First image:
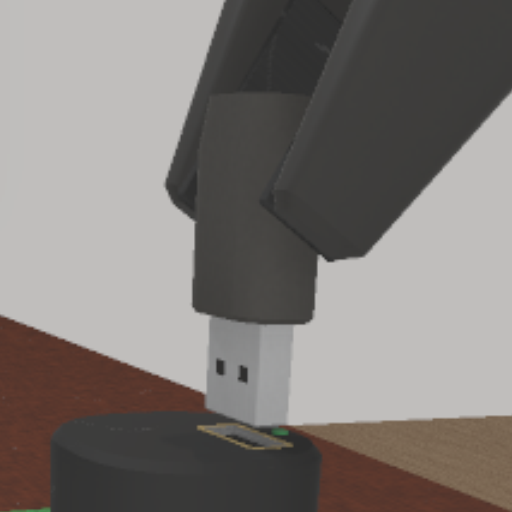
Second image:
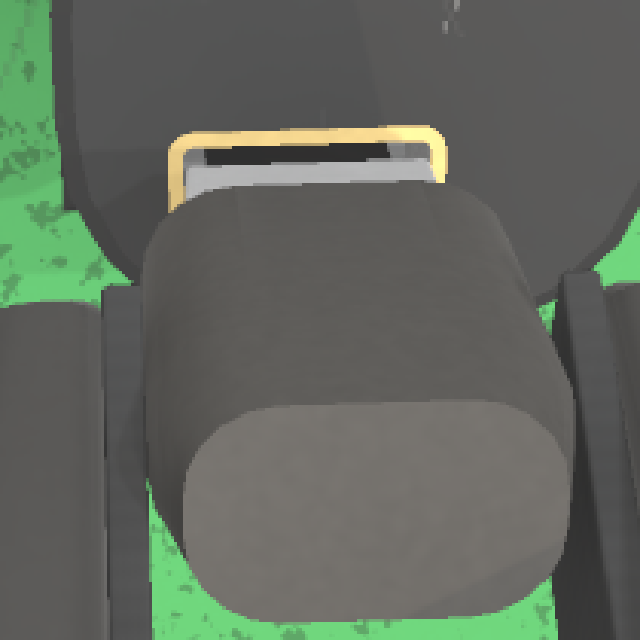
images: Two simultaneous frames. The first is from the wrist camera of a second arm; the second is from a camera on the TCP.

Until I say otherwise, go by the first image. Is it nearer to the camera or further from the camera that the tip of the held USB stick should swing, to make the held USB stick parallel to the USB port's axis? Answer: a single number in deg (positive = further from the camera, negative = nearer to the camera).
0.0
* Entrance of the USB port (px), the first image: (243, 436)
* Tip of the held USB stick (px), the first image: (245, 417)
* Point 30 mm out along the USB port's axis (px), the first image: (259, 177)
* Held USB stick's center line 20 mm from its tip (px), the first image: (255, 246)
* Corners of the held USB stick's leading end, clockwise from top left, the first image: (204, 409), (235, 407), (288, 426), (255, 427)
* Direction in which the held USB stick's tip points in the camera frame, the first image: [-0.06, 0.96, 0.28]
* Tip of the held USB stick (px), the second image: (308, 204)
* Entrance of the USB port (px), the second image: (307, 191)
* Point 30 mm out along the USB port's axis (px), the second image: (358, 424)
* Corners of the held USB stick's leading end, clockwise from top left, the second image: (185, 164), (429, 157), (428, 244), (187, 251)
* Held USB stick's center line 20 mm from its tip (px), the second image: (340, 352)
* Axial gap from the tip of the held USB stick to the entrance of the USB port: 2.3 mm
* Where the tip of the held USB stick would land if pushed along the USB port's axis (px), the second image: (304, 190)
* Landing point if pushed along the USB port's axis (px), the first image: (243, 436)

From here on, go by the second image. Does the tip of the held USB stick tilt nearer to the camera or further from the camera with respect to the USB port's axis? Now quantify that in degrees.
0.0 deg
